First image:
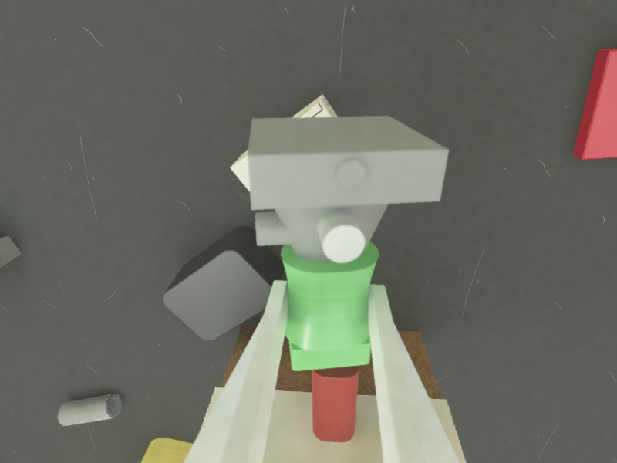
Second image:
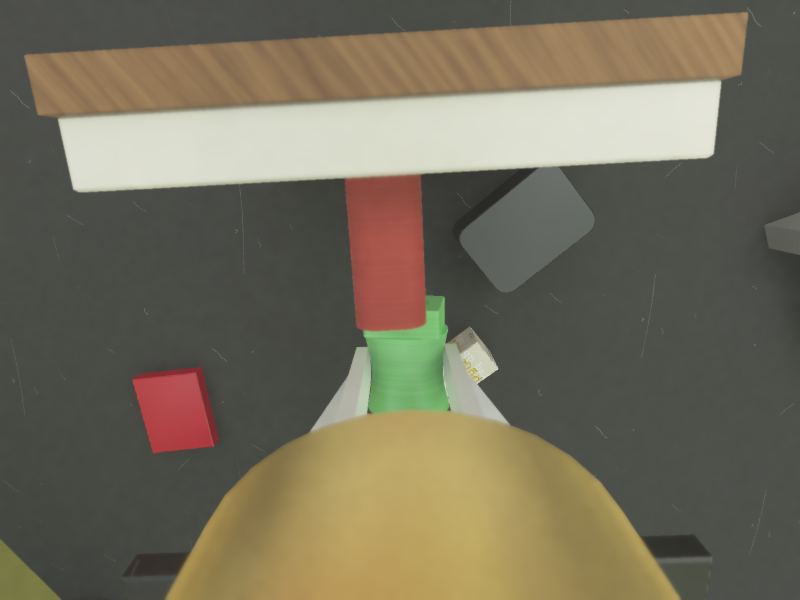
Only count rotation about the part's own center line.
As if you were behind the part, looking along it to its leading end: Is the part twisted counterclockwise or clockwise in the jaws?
Counterclockwise
